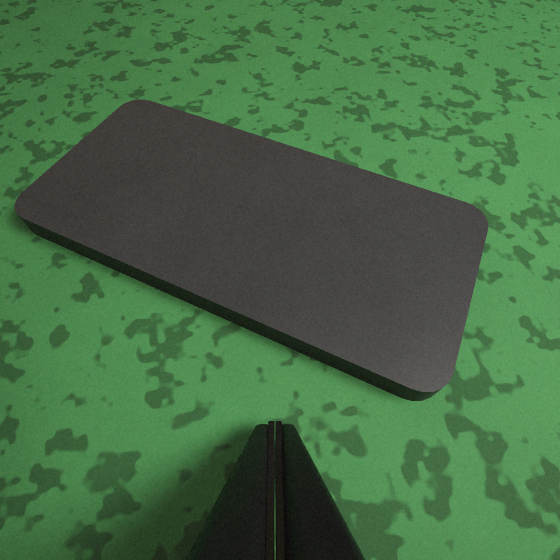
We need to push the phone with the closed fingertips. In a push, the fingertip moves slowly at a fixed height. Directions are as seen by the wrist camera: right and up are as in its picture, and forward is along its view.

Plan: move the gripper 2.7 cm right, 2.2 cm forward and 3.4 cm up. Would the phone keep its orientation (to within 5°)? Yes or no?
No
